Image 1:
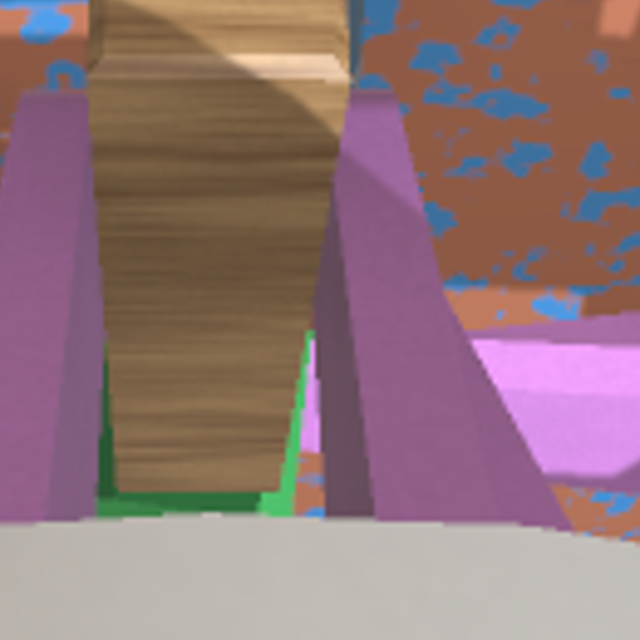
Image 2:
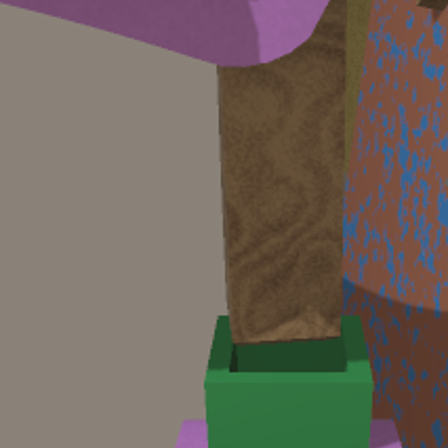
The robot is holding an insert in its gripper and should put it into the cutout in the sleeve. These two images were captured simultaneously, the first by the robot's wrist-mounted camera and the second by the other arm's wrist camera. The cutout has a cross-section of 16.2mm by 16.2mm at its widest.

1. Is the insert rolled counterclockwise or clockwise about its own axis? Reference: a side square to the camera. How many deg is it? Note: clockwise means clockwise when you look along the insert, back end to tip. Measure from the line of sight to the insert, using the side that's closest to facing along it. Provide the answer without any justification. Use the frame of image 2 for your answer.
counterclockwise, 6°

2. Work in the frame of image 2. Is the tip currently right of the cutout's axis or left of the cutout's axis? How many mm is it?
left, 1.2 mm

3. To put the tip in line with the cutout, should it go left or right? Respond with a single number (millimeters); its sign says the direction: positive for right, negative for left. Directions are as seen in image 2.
+1.2

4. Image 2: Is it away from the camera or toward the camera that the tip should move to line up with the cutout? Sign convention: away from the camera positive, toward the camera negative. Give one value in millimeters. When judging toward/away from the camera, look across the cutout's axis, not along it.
+1.8

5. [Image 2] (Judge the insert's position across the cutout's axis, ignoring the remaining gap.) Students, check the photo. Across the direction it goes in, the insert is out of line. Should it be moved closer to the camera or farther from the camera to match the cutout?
Farther

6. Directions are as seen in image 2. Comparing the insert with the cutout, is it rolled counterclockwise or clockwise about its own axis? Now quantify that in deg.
counterclockwise, 7°

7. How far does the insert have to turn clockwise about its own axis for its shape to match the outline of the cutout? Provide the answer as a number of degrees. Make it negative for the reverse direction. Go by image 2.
+7
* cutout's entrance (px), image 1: (180, 425)
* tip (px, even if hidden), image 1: (197, 422)
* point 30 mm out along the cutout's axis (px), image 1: (174, 285)
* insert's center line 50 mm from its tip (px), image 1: (209, 153)
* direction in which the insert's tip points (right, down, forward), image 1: [-0.02, 0.51, 0.86]
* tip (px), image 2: (280, 323)
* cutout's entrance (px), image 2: (288, 345)
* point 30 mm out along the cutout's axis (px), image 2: (289, 138)
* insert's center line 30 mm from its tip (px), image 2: (277, 108)
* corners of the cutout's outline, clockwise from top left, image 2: (236, 323), (341, 323), (348, 372), (228, 371)
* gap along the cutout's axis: 4.4 mm
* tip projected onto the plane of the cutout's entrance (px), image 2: (280, 351)
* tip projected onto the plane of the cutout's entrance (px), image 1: (198, 439)
